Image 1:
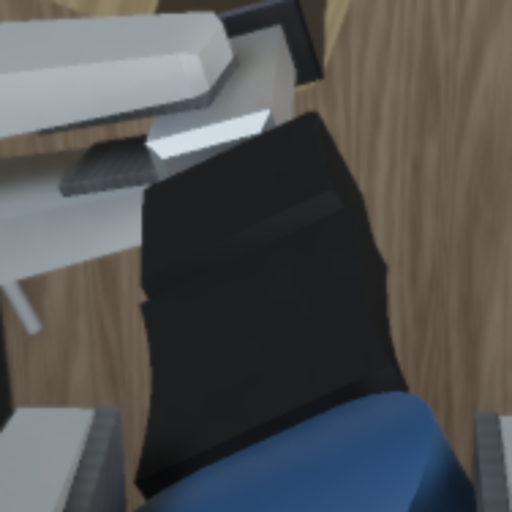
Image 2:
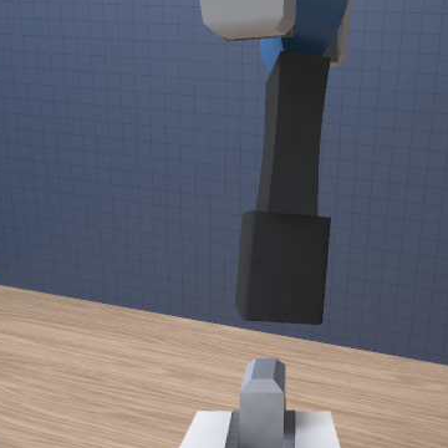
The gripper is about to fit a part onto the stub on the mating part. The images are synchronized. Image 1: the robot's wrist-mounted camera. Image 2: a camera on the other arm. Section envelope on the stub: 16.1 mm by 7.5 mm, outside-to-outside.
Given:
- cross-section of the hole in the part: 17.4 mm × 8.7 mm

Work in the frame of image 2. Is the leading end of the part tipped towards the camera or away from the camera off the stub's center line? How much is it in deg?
Towards, 5°

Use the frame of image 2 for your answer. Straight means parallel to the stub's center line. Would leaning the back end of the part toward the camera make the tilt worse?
No

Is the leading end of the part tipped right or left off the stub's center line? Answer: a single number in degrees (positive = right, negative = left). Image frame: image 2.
-5

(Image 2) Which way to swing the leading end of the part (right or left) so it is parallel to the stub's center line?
Right

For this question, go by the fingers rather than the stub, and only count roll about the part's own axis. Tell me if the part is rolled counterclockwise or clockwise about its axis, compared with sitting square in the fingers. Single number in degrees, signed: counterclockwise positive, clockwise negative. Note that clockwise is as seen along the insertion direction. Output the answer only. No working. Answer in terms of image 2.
25

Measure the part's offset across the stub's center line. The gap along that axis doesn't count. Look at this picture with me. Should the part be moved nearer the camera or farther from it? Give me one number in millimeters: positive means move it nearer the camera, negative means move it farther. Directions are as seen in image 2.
+5 mm

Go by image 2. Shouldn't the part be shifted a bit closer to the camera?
Yes

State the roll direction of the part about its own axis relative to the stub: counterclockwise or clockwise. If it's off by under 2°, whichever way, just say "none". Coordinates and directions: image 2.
Counterclockwise
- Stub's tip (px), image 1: (216, 159)
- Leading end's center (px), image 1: (254, 195)
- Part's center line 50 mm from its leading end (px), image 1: (287, 494)
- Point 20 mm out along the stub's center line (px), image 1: (200, 239)
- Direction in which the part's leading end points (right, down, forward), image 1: [-0.13, -0.39, 0.91]
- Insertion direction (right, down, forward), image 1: [-0.02, -0.34, 0.94]
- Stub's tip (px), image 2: (264, 368)
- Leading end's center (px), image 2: (275, 314)
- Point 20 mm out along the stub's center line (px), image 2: (263, 258)
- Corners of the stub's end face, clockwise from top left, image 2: (255, 358), (276, 358), (273, 378), (250, 378)
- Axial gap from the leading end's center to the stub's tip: 0.009 m
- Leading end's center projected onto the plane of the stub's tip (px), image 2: (275, 360)
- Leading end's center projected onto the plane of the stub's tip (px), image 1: (258, 162)
